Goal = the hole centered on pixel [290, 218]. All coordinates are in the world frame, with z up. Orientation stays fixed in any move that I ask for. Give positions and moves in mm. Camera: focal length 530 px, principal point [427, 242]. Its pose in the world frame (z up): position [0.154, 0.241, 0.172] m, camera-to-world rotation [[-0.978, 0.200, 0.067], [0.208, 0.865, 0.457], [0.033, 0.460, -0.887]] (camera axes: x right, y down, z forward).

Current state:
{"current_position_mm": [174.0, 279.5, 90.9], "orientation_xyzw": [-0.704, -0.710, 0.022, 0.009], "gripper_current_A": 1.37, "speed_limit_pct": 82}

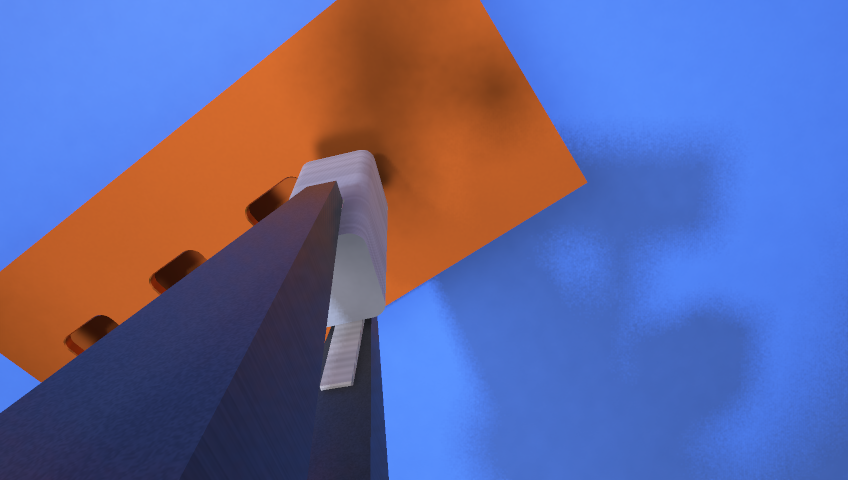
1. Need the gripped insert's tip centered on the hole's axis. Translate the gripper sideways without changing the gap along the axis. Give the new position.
[190.1, 286.6, 90.9]
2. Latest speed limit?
82%
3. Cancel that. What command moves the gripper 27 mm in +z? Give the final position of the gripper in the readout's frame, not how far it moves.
[174.0, 279.5, 117.9]
